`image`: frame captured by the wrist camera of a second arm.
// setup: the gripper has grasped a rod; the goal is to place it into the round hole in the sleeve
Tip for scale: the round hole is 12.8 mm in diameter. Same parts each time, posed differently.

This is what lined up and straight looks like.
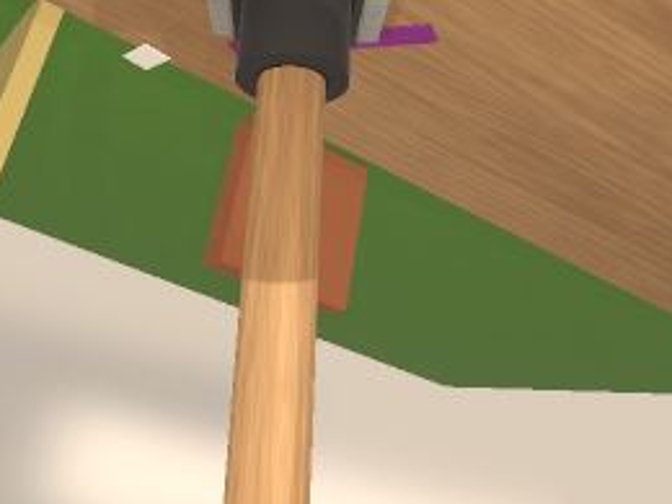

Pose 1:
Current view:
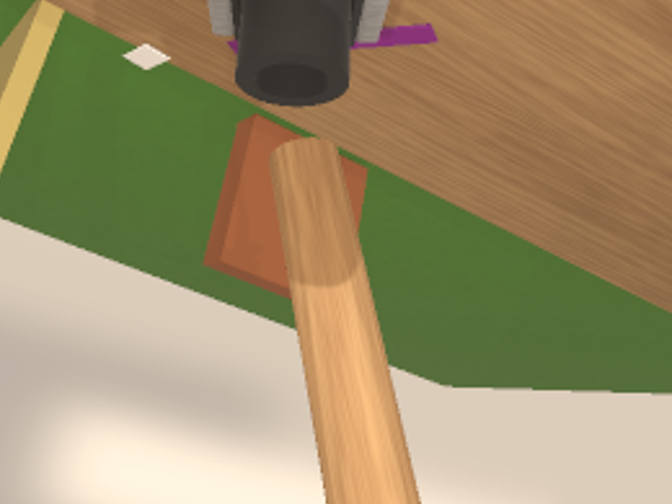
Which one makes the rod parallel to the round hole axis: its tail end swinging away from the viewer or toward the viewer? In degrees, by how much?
away, 9°
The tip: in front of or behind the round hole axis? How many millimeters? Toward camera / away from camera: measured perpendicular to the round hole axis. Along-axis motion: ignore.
behind, 1.3 mm

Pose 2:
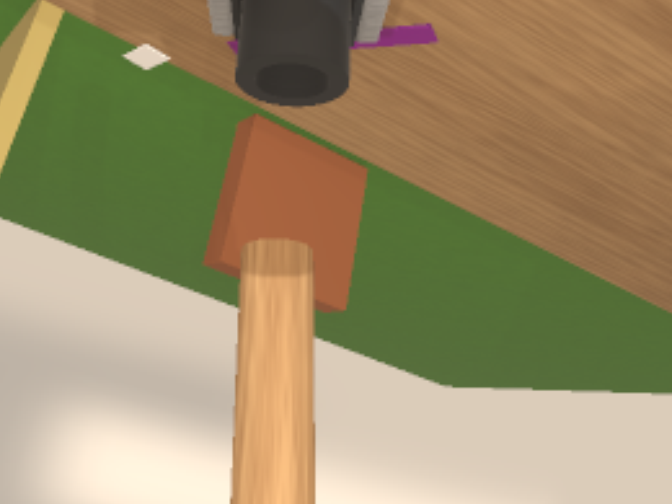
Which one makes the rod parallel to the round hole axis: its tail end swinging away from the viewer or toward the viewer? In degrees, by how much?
away, 4°
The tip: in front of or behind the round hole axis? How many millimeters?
behind, 4.7 mm

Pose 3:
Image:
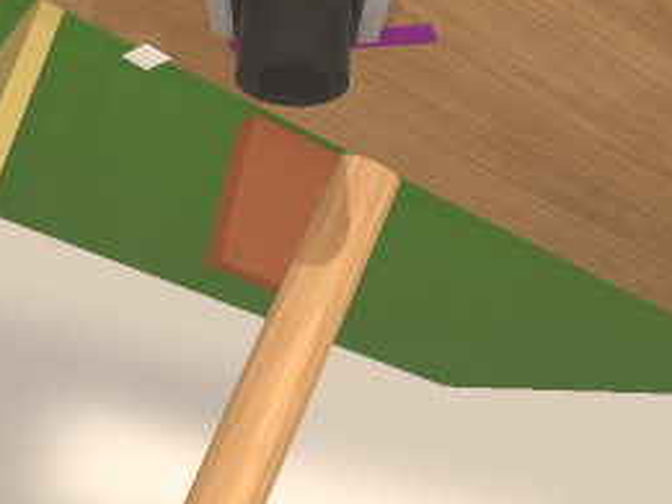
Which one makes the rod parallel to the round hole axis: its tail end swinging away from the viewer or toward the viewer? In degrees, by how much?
toward, 6°
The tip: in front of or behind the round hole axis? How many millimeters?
behind, 11.5 mm

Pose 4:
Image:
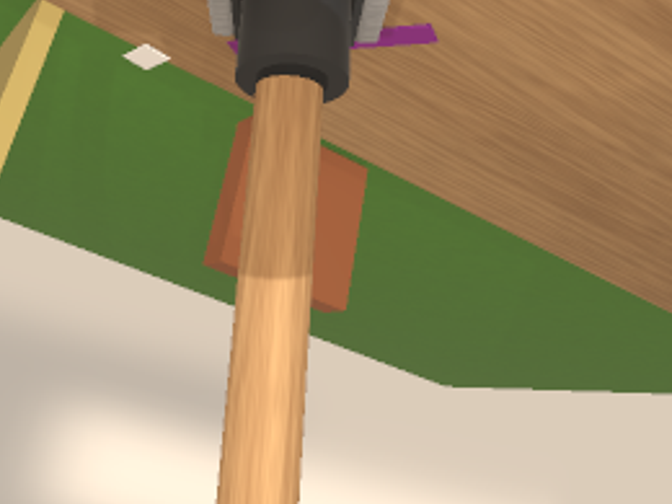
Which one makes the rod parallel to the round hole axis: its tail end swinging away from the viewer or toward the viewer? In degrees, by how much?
toward, 4°
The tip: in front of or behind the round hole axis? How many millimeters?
behind, 0.4 mm

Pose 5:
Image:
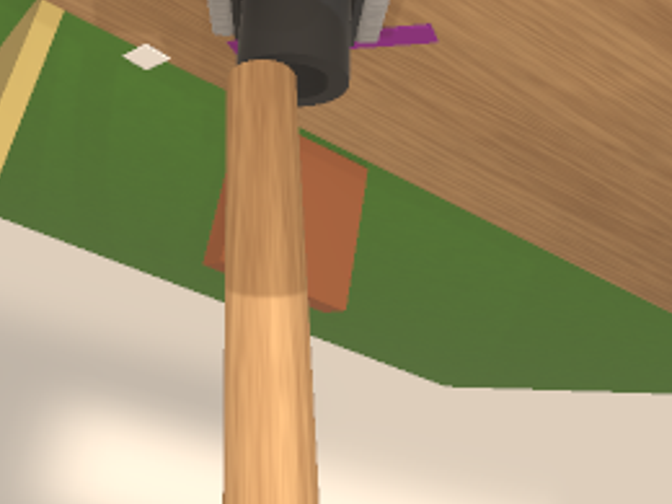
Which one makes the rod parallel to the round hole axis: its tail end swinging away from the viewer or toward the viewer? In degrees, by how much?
away, 8°
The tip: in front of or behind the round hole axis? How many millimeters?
in front, 3.3 mm

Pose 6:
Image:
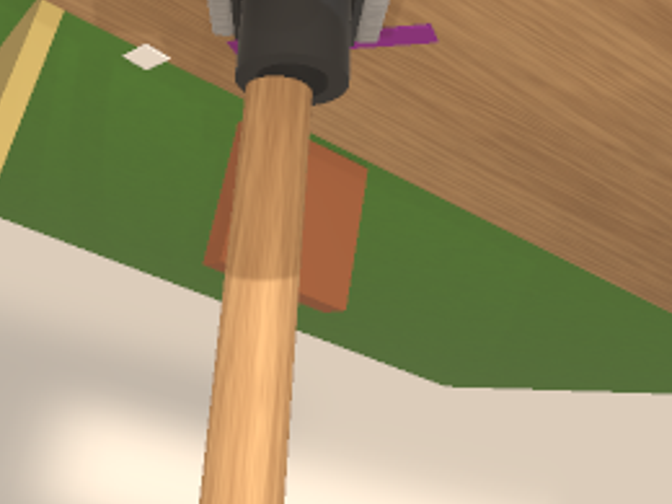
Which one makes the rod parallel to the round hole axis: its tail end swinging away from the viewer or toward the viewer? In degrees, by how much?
away, 1°
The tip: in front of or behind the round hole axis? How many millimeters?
behind, 2.2 mm

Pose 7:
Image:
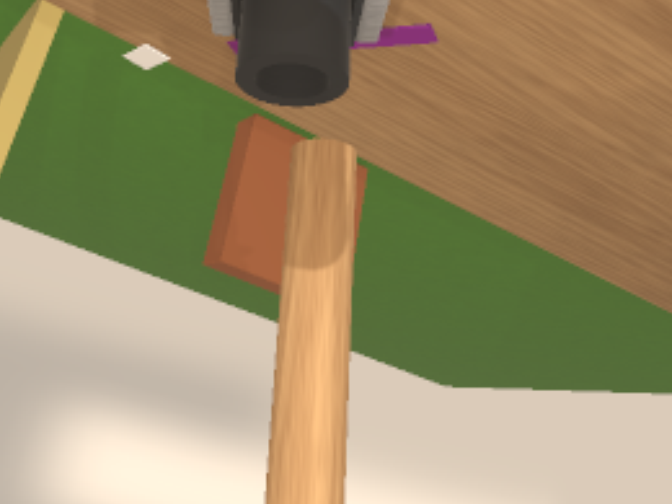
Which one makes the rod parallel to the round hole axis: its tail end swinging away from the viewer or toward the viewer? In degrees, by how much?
0°
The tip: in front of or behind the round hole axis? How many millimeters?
behind, 10.5 mm
